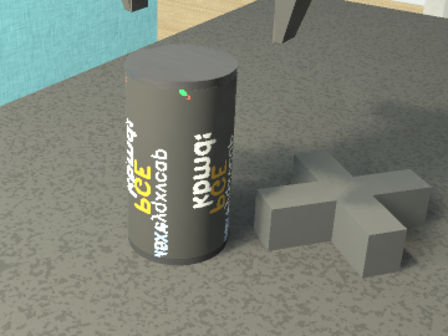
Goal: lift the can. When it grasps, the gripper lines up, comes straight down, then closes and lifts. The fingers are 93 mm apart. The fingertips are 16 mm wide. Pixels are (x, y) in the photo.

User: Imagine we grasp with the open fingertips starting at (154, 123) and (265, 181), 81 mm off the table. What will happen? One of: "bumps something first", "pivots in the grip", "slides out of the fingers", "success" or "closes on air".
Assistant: bumps something first
